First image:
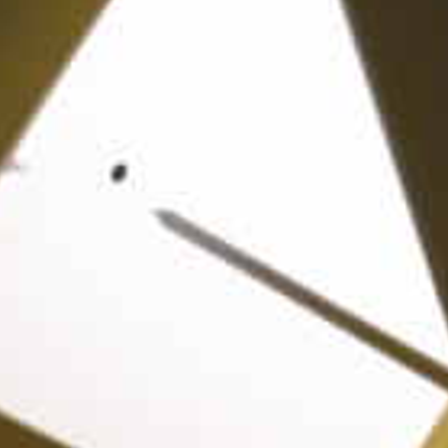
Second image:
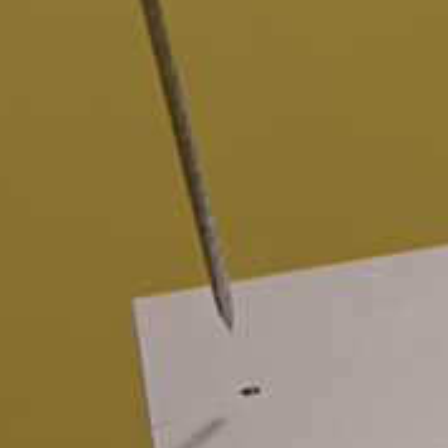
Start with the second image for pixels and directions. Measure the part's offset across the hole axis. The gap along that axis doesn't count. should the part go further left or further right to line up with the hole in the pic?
further right
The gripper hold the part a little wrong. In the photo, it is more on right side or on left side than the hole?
Left side
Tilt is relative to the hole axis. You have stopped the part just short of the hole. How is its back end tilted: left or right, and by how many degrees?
Left, 4°
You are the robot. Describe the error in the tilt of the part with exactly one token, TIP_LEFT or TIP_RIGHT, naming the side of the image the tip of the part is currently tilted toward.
TIP_RIGHT
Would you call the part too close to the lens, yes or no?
Yes
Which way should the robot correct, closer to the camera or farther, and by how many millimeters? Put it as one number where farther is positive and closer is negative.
+1.5 mm
